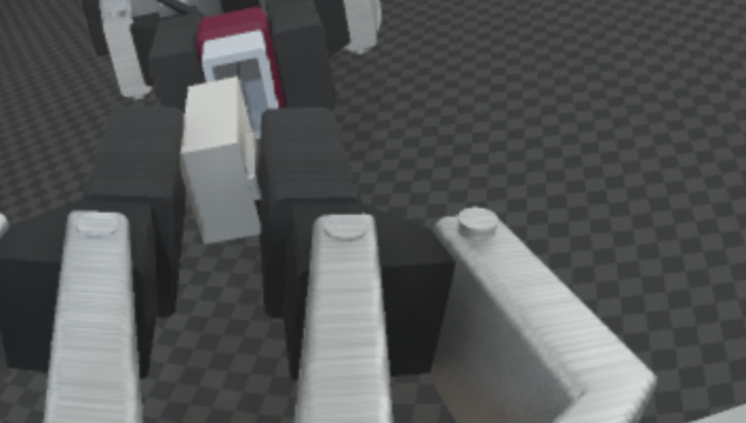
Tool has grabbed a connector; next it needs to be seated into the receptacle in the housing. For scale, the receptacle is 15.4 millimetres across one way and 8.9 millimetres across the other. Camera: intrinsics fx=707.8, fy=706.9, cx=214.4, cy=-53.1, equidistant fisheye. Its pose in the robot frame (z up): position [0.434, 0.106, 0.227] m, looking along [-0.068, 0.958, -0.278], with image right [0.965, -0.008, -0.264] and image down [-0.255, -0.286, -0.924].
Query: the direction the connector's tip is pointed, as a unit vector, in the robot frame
[0.03, 1.00, -0.05]

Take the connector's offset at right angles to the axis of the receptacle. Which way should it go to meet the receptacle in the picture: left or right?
Right

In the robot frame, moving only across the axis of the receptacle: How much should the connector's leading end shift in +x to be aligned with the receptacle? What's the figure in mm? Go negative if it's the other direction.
3.0

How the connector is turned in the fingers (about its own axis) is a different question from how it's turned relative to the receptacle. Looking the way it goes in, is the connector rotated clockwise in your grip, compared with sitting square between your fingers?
No

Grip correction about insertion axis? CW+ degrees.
+14°

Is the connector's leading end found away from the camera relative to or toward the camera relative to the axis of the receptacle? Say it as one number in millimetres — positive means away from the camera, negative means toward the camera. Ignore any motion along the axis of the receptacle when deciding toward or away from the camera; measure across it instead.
-2.2

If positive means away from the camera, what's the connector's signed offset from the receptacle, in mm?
-2.2 mm

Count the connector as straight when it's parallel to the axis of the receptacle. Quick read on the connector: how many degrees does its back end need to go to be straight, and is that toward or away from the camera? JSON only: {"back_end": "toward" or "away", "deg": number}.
{"back_end": "toward", "deg": 3}

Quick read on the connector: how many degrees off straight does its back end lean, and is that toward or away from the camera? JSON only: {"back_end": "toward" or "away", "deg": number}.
{"back_end": "away", "deg": 3}

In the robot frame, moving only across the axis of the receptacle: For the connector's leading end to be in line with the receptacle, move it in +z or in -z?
-z
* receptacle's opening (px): [242, 98]
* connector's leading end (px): [223, 118]
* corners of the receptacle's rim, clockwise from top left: [211, 66], [257, 57], [273, 128], [228, 136]
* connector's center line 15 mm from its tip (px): [221, 163]
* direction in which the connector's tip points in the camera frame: [0.03, -0.25, 0.97]
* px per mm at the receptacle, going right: 5.2
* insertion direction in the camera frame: [0.01, -0.20, 0.98]
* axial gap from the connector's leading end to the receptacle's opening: 13.5 mm
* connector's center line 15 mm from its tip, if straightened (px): [223, 159]
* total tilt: 3 degrees
